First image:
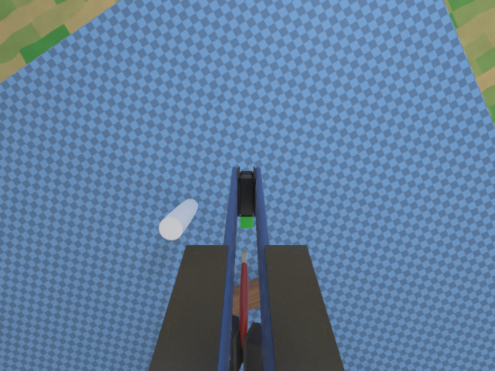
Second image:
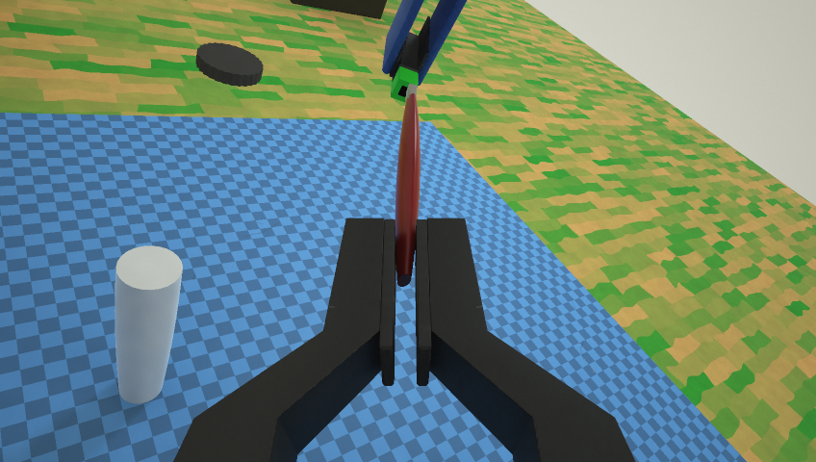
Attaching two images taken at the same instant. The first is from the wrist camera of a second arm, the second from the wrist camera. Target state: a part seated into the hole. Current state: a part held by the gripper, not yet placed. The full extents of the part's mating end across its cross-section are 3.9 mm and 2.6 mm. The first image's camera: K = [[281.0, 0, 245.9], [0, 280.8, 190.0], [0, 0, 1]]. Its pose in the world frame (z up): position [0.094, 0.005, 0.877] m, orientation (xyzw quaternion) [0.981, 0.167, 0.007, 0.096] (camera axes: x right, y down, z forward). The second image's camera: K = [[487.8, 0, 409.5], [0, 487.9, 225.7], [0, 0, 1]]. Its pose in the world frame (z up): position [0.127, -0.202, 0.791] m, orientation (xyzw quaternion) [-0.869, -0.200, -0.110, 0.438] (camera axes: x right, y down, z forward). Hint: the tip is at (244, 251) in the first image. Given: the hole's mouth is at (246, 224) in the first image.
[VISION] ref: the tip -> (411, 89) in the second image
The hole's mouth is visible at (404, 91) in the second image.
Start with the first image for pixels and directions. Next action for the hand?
Tilt the part's rear end 3° away from the camera, pivoting on its tip. Turn it 6° clockwise, as seen from its rear end. Shift the part 1.1 mm right and 9.9 mm away from the camera. Then slide it straight in.
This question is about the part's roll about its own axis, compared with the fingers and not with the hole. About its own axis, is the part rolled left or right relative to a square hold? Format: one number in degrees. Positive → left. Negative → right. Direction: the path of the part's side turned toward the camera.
-16
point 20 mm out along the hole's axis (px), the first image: (246, 253)
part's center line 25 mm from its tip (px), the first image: (244, 287)
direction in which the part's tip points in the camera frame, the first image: [0.01, -0.93, -0.37]
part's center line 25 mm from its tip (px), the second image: (409, 141)
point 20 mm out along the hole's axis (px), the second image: (401, 131)
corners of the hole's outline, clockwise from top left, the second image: (402, 85), (410, 88), (405, 97), (397, 94)
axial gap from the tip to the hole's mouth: 11.1 mm
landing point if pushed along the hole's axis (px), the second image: (412, 67)
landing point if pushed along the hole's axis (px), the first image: (244, 234)
